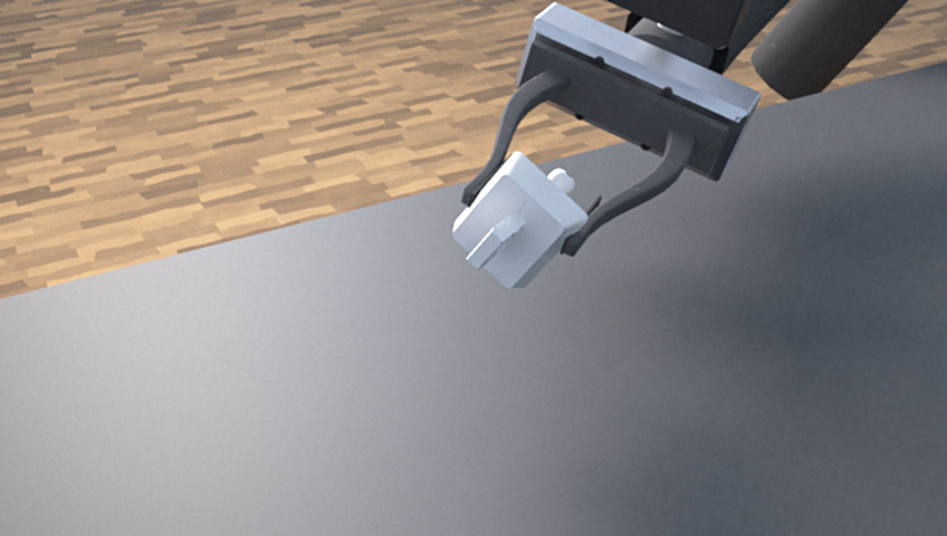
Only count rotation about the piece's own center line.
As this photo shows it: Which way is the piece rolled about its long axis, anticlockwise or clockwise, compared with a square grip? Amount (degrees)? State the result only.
19 deg clockwise
